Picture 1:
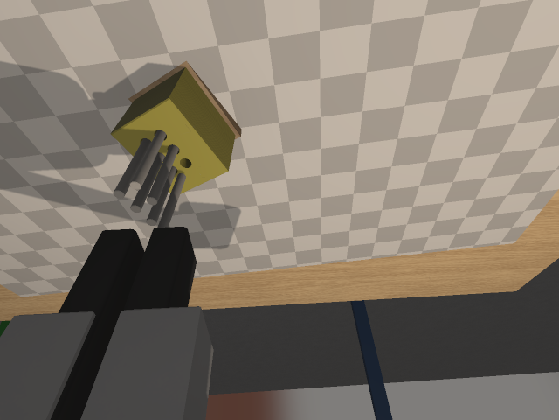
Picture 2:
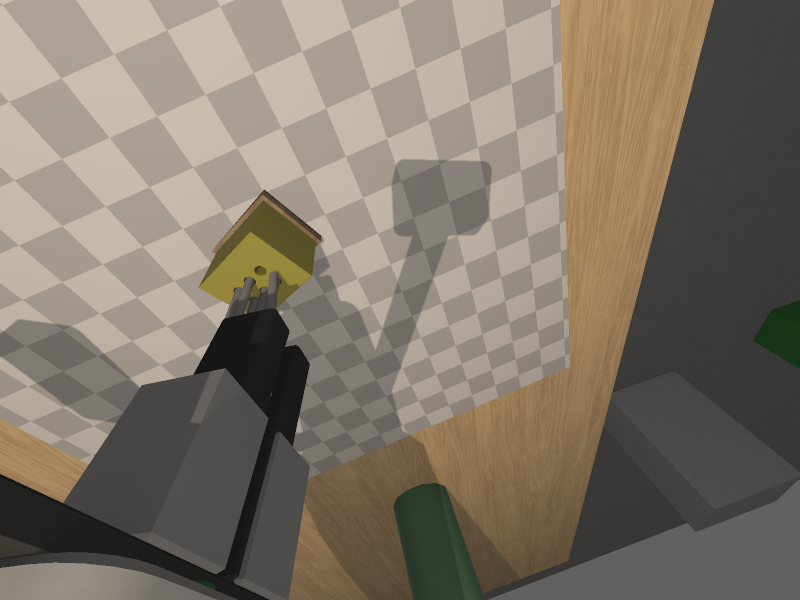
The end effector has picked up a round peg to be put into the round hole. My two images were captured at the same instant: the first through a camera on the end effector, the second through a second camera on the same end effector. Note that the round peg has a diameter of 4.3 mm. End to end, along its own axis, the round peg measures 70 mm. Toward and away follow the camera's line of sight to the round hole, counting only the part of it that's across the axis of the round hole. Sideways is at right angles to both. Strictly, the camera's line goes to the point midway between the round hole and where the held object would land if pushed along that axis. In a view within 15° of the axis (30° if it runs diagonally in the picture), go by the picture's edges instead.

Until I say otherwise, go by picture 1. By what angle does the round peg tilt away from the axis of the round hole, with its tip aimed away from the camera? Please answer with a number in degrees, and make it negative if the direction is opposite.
-6
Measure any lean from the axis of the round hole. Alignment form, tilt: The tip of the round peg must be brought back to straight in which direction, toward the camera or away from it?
The tip must be brought back 6° away from the camera.
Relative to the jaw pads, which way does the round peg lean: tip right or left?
right
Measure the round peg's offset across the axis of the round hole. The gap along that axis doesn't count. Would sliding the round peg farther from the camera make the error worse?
Yes
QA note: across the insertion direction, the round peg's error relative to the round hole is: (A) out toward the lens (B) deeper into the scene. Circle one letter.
B
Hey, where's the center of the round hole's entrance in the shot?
(185,163)
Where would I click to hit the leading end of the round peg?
(182,176)
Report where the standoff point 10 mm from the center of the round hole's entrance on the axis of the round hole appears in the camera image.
(181,175)
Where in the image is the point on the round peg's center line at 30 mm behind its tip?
(164,221)
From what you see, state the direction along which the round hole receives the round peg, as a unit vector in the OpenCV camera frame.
[0.02, -0.69, 0.73]
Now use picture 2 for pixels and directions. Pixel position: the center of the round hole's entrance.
(260,270)
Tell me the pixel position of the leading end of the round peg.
(273,274)
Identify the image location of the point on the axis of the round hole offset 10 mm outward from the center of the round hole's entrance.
(256,283)
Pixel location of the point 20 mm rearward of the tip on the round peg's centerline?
(272,301)
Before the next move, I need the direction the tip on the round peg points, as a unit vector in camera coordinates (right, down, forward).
[-0.21, -0.67, 0.72]
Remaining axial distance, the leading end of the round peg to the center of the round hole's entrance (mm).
2.3 mm
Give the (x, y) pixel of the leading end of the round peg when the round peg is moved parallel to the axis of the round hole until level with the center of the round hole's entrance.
(274,271)
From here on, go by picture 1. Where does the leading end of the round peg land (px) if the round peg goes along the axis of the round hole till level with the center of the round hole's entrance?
(183,173)
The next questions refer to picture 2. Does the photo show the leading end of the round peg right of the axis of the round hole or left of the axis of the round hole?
right
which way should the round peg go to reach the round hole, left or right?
left
